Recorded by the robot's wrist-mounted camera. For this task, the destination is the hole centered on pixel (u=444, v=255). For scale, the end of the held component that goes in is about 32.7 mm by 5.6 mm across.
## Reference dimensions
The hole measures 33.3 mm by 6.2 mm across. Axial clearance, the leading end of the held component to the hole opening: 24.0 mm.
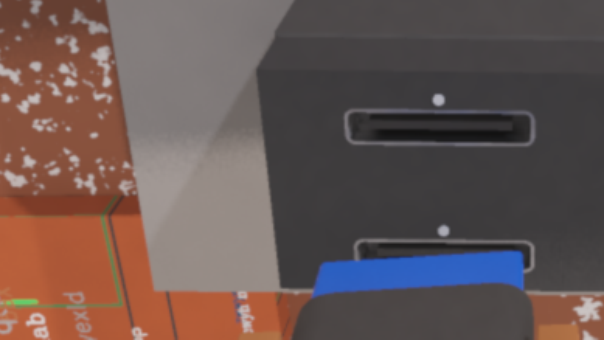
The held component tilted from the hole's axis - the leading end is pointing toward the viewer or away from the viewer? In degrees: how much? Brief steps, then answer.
If it were straight, the held component would be seen about 41° from end-on
It's seen about 38° from end-on
Its tail end leans 41 - 38 = 3° toward the viewer, so its leading end points away from the viewer
So: 3° away
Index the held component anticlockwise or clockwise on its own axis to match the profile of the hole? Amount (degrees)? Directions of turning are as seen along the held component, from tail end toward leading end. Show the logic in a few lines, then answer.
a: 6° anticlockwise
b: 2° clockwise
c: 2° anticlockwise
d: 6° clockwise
Across its leading end, its midline runs from (321, 276) to (522, 264)
Matched to the hole, that would run from (321, 273) to (523, 267)
So it's rolled about 2° anticlockwise
So: b
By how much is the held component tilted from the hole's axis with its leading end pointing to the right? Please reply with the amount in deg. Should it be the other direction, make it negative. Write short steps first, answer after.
Leading end at (422, 270)
10 mm back along its center line: (417, 312)
If it were straight, that would be at (413, 314)
The difference has a component of 2.9 px to the right
At about 6.53 px/mm, that's 2.9 / 6.53 = 0.4 mm
Its tail end leans asin(0.4 / 10) = 2° that way, so its leading end points to the left
So: -2
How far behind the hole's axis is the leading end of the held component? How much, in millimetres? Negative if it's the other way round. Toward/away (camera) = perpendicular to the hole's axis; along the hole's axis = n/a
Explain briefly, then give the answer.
Leading end at (422, 270), hole at (444, 255)
Gap along the axis ≈ 24.0 mm
Pushed straight in, it lands at (441, 182)
Its miss has a component of 71.4 px toward the viewer
Scale that way ≈ 4.38 px/mm
Offset = 71.4 / 4.38 = 16.3 mm
So: -16.3
